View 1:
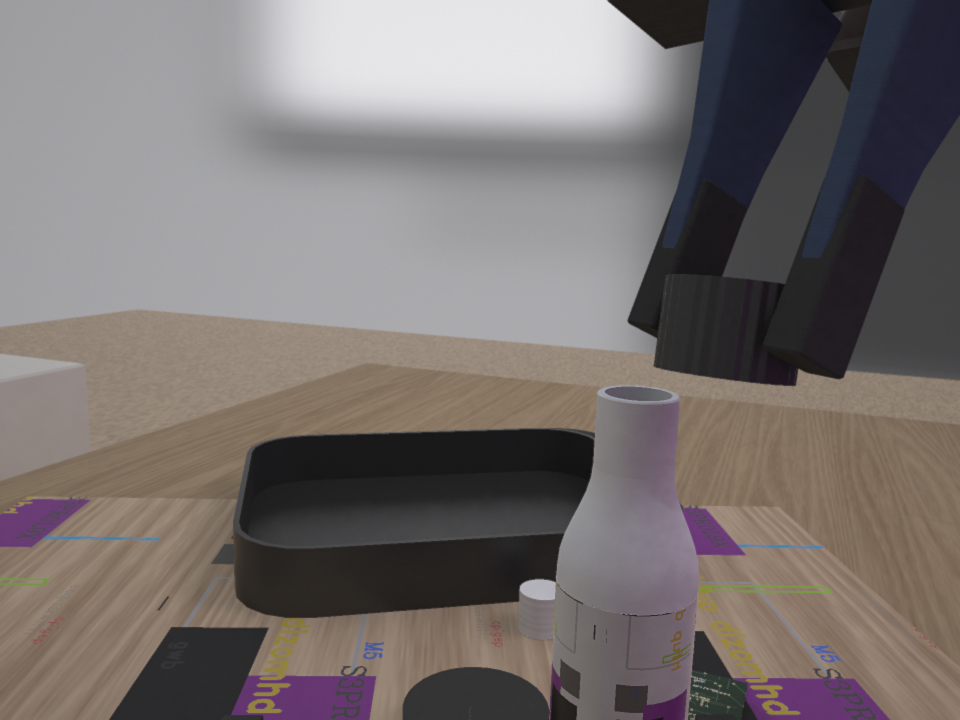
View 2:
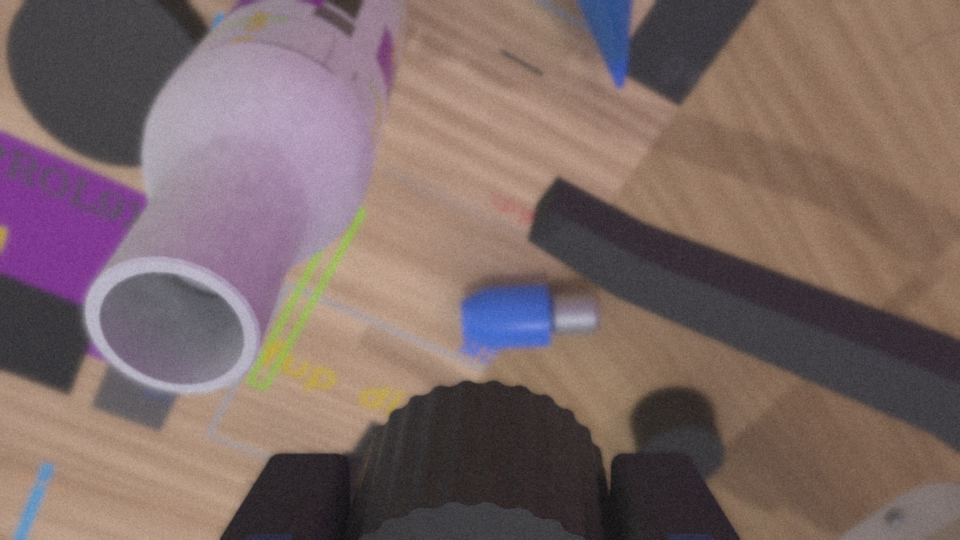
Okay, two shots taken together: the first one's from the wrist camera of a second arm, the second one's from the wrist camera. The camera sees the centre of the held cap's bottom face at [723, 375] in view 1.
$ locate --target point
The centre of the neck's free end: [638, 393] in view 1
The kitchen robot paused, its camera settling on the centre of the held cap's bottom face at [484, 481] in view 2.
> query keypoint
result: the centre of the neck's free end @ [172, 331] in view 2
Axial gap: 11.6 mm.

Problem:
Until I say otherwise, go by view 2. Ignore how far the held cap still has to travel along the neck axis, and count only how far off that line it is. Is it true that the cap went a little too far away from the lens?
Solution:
Yes

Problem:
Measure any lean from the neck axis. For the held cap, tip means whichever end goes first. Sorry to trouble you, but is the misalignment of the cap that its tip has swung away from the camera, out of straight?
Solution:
Yes

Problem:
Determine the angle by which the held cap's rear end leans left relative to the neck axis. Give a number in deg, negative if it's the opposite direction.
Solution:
4

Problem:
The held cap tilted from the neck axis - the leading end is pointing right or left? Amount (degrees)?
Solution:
Right, 4 deg
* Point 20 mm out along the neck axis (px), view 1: [643, 308]
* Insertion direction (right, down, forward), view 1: [-0.03, 0.98, 0.18]
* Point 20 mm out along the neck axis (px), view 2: [103, 466]
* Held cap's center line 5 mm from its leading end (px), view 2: [482, 514]
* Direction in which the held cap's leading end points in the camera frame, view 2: [0.04, -0.44, 0.90]
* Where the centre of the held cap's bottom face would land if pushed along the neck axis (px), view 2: [483, 406]
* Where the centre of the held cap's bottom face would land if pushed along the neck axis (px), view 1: [718, 434]
